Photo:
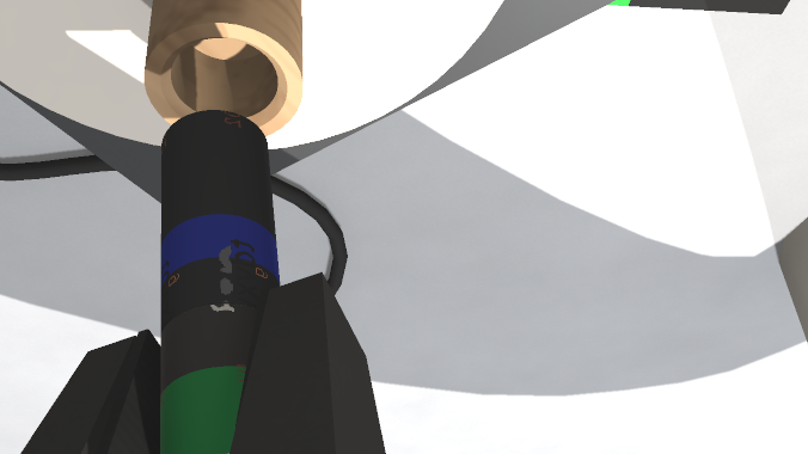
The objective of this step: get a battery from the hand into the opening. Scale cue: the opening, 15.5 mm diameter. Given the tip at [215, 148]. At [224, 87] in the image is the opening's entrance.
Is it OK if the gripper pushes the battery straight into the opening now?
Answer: Not yet. Tilt the battery's tail end 4° left and 2° away from the camera, pivoting on its tip. Shift the battery 0.8 mm right and 1.5 mm away from the camera. Then push it straight in.
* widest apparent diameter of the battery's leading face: 106 px
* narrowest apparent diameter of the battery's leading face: 77 px
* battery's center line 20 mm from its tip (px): [220, 263]
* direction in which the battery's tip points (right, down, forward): [-0.12, -0.83, 0.55]
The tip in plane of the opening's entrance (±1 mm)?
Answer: no
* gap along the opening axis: 13.4 mm
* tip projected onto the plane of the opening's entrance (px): [219, 79]
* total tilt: 5°
